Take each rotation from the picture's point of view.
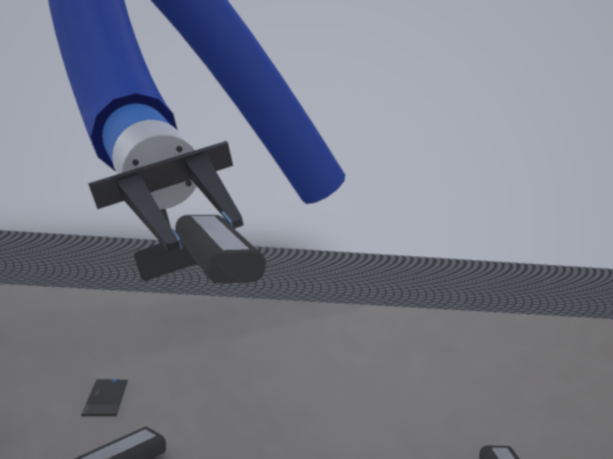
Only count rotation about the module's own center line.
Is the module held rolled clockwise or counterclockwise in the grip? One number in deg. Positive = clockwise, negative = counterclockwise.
19

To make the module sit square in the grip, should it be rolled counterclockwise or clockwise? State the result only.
Counterclockwise
